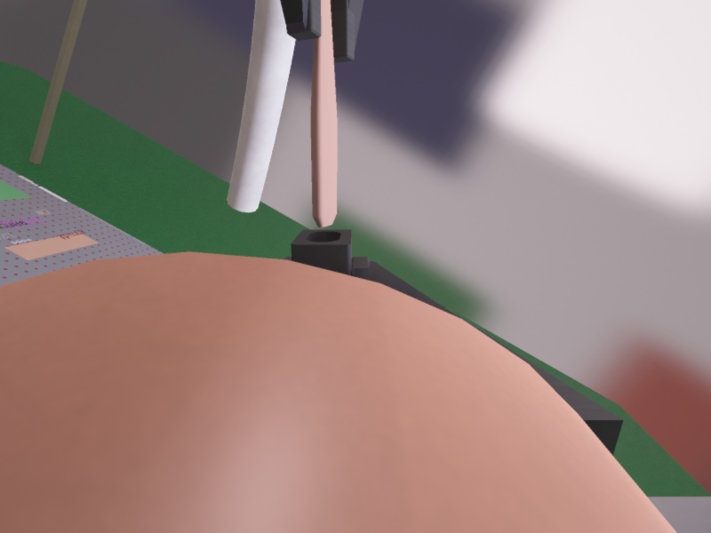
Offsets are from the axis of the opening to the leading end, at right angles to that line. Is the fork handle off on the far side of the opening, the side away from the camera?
Yes
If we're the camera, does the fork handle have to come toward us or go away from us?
toward us
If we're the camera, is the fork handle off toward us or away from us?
away from us
